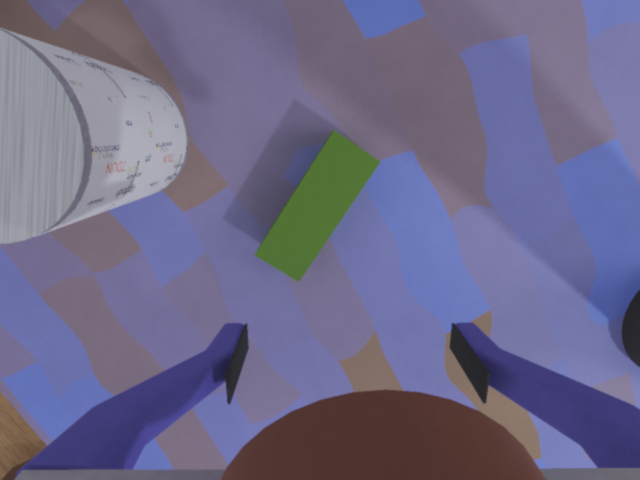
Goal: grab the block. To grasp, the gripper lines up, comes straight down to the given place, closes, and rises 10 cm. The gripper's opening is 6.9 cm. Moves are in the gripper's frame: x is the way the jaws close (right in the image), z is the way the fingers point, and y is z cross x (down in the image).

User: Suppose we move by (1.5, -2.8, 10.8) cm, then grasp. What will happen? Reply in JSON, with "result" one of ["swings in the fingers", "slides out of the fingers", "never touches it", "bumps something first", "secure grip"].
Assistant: {"result": "bumps something first"}

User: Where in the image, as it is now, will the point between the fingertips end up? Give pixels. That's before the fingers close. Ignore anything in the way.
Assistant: (362, 200)

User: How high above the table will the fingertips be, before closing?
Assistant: 1.8 cm

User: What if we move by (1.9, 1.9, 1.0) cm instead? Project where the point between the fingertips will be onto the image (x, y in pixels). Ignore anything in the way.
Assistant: (397, 368)

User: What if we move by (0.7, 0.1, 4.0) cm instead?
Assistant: (358, 291)
